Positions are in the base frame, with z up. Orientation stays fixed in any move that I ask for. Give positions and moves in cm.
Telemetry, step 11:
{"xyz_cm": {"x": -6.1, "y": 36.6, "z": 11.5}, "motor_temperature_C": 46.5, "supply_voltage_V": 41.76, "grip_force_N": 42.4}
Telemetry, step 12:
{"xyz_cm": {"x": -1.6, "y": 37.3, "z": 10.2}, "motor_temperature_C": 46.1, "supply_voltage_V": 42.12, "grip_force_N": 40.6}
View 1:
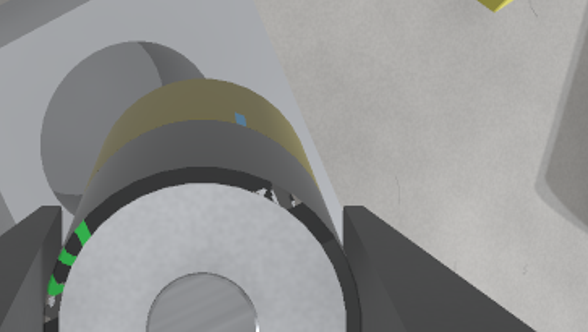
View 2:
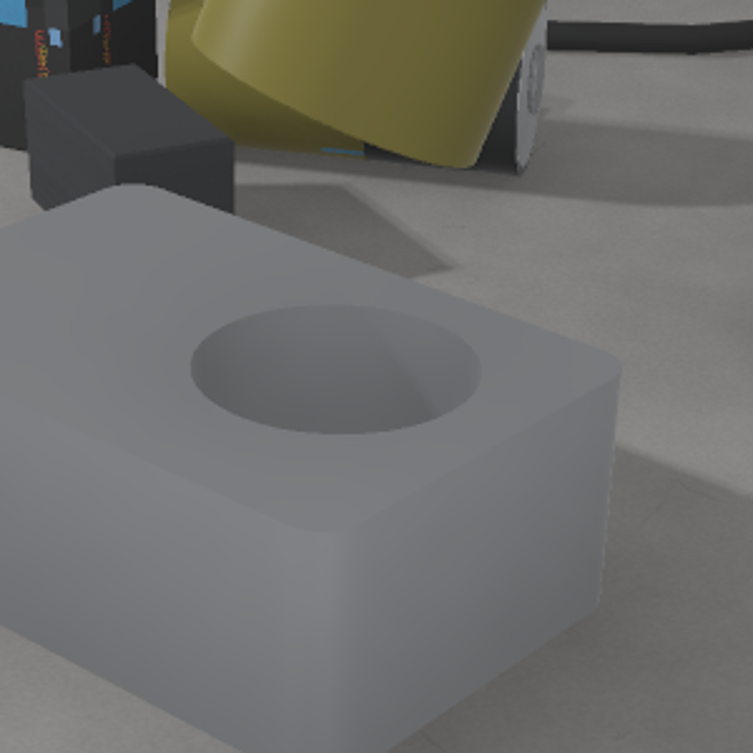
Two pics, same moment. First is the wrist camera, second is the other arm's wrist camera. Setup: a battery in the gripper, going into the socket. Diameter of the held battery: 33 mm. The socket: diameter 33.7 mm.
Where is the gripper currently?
{"x": -1.6, "y": 37.3, "z": 10.2}
